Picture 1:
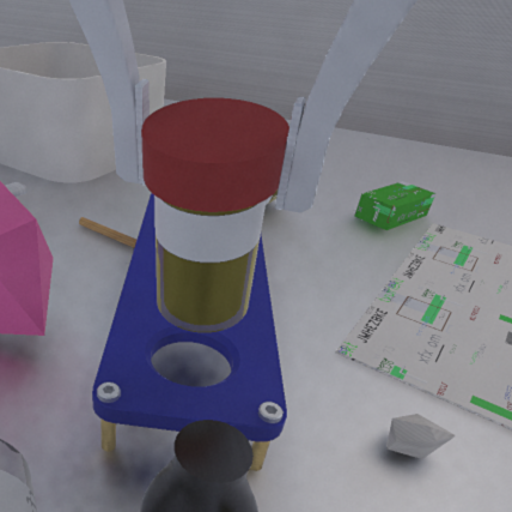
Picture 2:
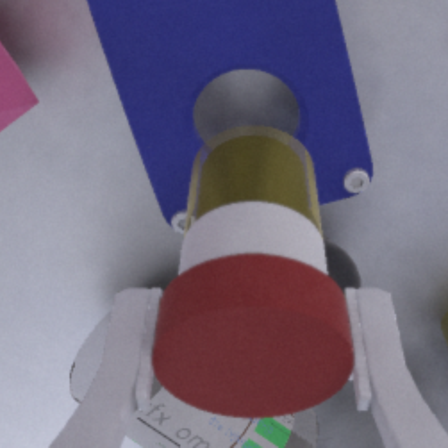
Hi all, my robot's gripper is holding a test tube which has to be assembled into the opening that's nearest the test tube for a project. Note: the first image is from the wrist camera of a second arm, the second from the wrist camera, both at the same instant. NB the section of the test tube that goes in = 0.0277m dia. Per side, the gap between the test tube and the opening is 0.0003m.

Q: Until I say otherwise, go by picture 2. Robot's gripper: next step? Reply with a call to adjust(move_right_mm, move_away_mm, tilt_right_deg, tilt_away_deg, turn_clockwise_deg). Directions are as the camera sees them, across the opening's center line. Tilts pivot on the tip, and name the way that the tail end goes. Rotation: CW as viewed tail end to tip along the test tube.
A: adjust(-1.2, -2.5, 1, -10, 0)
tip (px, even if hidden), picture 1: [202, 302]
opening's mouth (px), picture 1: [192, 353]
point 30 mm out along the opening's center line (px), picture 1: [203, 277]
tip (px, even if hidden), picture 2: [253, 173]
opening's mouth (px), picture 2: [246, 123]
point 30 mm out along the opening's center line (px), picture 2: [247, 178]
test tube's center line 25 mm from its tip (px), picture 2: [253, 250]
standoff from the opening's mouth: 22.8 mm
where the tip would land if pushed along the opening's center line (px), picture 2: [251, 132]
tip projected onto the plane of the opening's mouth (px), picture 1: [193, 358]
